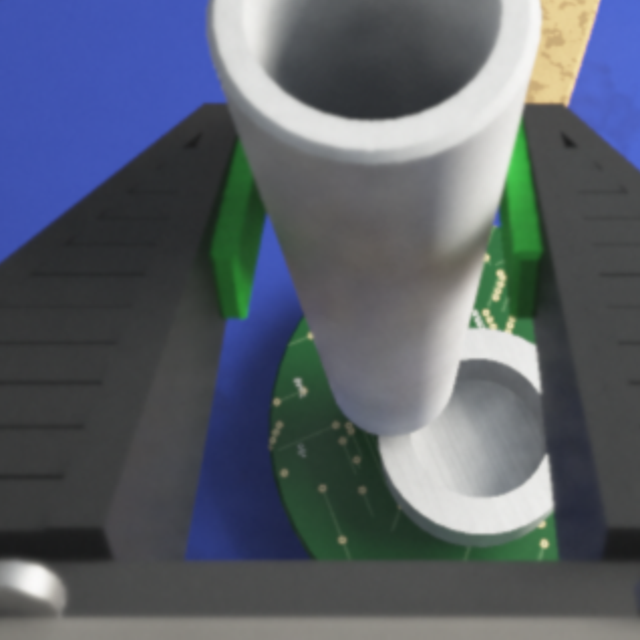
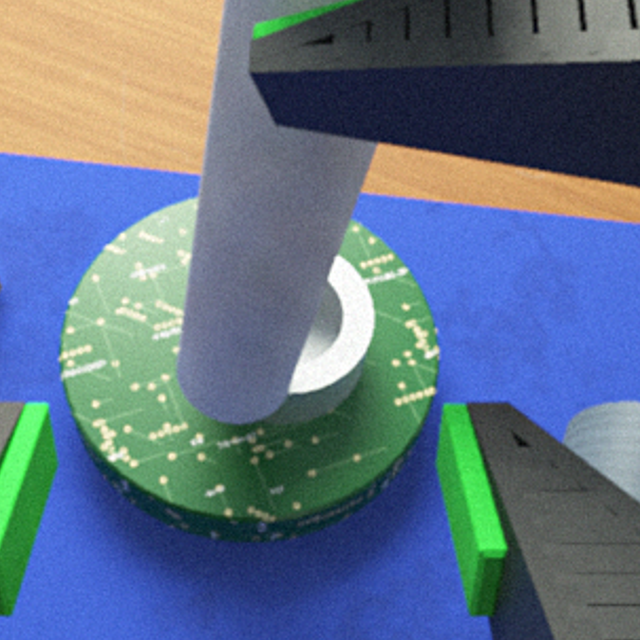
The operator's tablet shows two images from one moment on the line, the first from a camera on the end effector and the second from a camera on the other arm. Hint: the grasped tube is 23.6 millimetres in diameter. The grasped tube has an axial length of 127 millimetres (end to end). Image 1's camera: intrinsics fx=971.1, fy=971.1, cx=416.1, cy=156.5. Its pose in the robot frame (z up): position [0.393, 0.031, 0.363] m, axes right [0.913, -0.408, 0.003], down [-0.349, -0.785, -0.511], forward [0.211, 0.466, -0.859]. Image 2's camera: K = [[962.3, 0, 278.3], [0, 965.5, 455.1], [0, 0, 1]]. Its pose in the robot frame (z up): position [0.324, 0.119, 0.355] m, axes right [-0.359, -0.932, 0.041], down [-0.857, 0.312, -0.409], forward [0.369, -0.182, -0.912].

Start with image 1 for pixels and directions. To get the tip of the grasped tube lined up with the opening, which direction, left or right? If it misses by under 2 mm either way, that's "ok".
Right

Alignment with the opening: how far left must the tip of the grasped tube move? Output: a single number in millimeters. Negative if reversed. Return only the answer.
-17.2

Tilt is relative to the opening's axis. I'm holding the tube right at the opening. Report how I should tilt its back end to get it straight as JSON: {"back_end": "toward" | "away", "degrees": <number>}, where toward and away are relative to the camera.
{"back_end": "away", "degrees": 6.8}

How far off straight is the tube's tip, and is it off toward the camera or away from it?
6.8°, away from the camera

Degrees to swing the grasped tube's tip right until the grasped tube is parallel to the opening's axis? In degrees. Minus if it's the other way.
+1.1

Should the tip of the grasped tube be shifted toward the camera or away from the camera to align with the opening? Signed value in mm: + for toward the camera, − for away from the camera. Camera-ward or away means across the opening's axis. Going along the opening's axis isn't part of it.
+8.0

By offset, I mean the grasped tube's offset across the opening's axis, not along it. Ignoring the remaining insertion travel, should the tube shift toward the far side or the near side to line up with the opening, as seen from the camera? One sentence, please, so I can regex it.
It should shift toward the near side.
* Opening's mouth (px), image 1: (479, 425)
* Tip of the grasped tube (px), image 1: (392, 372)
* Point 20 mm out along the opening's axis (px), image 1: (486, 393)
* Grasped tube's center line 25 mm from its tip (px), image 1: (390, 342)
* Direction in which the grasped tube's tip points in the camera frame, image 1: [-0.01, 0.40, 0.91]
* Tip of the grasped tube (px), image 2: (234, 371)
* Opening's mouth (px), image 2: (283, 312)
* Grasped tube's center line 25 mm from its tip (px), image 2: (250, 303)
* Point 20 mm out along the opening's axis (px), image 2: (287, 256)
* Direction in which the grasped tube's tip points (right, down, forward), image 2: [-0.16, 0.41, 0.90]
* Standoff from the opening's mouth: 3.0 mm
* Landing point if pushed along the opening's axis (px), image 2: (234, 378)
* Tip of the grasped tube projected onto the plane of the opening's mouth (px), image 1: (392, 377)
